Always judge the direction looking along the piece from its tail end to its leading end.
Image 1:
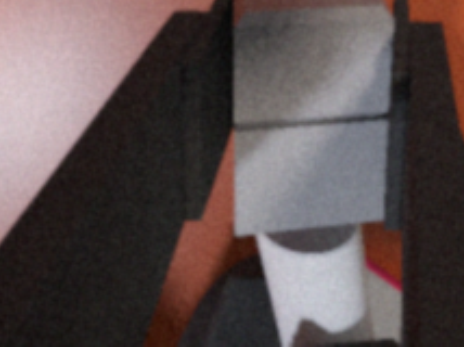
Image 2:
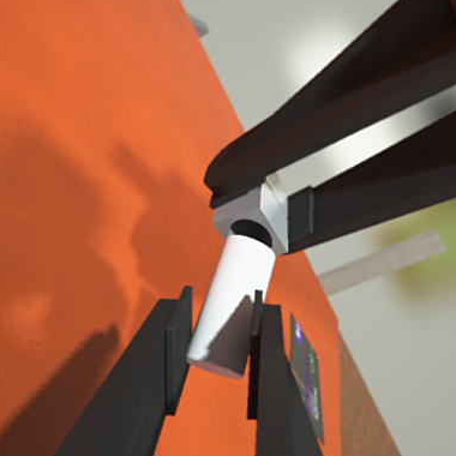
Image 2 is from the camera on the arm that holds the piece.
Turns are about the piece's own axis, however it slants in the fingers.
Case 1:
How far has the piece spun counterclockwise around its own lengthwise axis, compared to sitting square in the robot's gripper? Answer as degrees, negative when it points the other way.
-28
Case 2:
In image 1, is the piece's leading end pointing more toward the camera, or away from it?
Toward
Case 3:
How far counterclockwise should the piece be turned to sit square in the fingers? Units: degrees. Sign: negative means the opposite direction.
28
